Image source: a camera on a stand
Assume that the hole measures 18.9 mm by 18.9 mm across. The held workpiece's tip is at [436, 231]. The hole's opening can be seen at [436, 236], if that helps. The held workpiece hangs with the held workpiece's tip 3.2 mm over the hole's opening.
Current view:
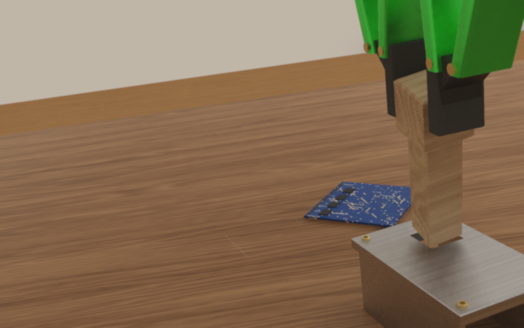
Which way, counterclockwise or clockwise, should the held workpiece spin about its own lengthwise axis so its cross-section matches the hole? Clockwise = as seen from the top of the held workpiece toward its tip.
Counterclockwise
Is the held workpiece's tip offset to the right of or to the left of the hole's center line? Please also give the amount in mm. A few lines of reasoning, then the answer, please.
Tip at [436, 231], hole at [436, 236]
Gap along the axis ≈ 3.2 mm
Pushed straight in, it lands at [437, 237]
Its miss has a component of 0.6 px right
Scale that way ≈ 2.07 px/mm
Offset = 0.6 / 2.07 = 0.3 mm
=> Right, 0.3 mm
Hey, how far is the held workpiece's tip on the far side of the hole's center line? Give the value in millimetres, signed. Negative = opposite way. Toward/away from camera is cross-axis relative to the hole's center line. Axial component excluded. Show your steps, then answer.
Tip at [436, 231], hole at [436, 236]
Gap along the axis ≈ 3.2 mm
Pushed straight in, it lands at [437, 237]
Its miss has a component of 0.7 px to the near side
Scale that way ≈ 0.88 px/mm
Offset = 0.7 / 0.88 = 0.8 mm
=> -0.8
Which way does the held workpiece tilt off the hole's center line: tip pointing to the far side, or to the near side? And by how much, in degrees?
Far side, 17 degrees
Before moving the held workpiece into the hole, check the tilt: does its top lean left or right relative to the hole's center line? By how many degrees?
Right, 1 degree
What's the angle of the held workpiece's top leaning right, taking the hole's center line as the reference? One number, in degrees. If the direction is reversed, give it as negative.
1
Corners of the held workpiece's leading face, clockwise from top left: [414, 227], [442, 217], [459, 235], [431, 246]
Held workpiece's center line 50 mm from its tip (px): [434, 149]
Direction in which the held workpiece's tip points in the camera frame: [0.17, 0.80, 0.57]
